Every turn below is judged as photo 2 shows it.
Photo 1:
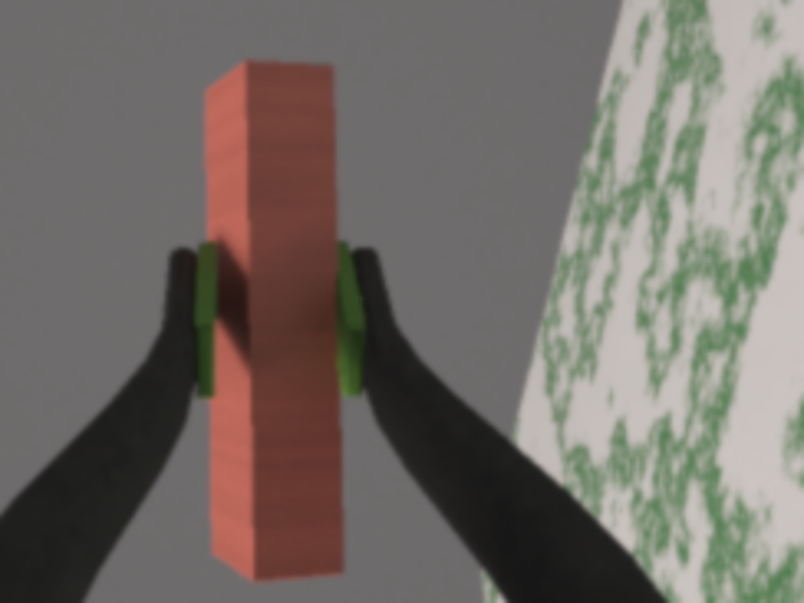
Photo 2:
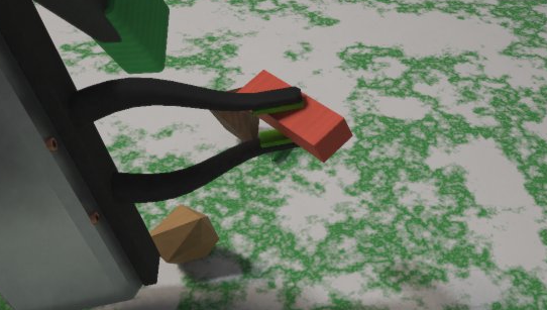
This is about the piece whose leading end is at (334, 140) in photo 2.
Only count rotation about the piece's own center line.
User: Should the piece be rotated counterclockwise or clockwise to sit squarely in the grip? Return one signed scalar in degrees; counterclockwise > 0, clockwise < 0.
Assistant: -17
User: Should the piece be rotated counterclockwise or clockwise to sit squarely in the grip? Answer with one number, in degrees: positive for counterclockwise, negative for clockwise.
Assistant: -17
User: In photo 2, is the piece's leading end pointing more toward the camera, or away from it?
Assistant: Toward
